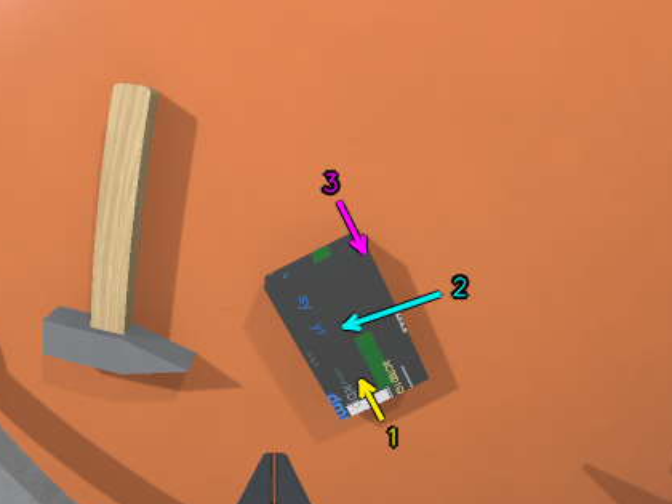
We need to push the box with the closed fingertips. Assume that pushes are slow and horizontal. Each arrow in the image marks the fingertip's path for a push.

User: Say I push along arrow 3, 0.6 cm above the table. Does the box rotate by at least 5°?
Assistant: Yes.
